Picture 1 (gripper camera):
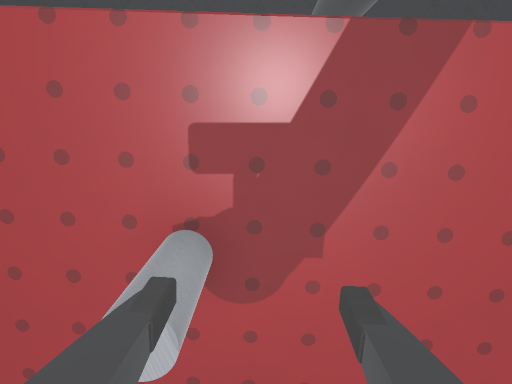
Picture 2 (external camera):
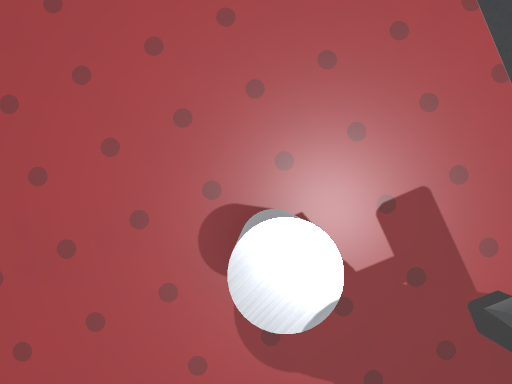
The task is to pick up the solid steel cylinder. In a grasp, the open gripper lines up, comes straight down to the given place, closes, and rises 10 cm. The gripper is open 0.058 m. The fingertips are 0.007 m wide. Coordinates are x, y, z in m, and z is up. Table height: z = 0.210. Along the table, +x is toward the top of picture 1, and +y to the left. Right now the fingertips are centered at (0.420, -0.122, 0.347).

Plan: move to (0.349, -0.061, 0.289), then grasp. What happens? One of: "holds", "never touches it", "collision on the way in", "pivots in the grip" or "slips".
slips

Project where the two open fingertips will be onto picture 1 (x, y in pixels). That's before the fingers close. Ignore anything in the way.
(106, 347) and (205, 352)

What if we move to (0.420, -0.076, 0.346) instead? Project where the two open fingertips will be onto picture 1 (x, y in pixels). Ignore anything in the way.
(53, 287) and (211, 294)

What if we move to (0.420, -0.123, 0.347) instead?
(179, 290) and (341, 298)
